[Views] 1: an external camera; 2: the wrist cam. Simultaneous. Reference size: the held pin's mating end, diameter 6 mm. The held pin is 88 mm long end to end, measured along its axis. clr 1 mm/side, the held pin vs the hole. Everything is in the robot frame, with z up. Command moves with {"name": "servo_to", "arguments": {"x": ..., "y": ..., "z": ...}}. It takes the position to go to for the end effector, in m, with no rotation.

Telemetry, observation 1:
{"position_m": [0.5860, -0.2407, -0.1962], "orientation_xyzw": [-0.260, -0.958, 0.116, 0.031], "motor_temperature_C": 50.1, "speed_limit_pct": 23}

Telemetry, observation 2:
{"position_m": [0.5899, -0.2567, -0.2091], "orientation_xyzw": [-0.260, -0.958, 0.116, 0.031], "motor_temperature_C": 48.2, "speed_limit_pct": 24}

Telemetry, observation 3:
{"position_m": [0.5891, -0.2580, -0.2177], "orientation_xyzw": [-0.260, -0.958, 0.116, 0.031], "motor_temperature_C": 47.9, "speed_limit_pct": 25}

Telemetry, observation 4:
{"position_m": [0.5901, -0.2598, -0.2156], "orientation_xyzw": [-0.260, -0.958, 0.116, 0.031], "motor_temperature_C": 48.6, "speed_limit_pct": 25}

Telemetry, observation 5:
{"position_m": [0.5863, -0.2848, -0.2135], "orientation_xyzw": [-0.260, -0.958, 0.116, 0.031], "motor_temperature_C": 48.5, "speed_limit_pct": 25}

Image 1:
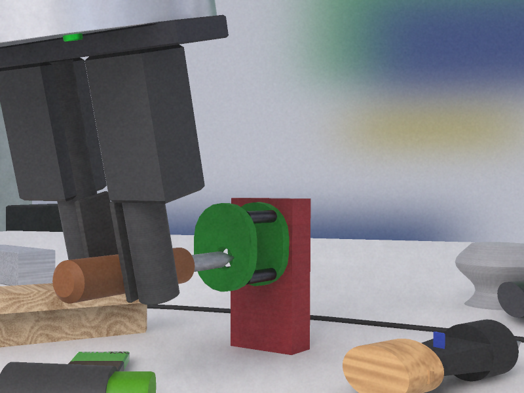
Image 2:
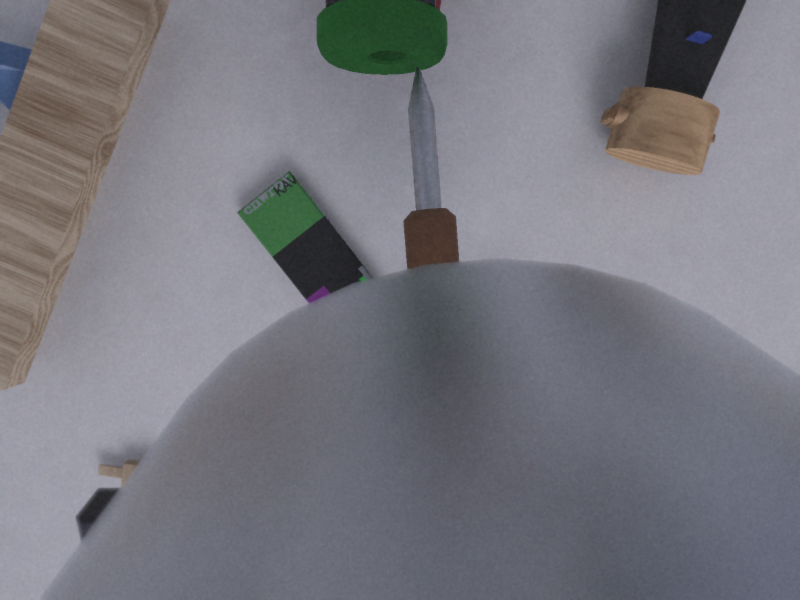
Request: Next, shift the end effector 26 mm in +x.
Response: {"name": "servo_to", "arguments": {"x": 0.6123, "y": -0.2848, "z": -0.2135}}
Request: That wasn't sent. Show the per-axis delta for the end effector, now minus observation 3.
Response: [-0.0028, -0.0268, 0.0042]
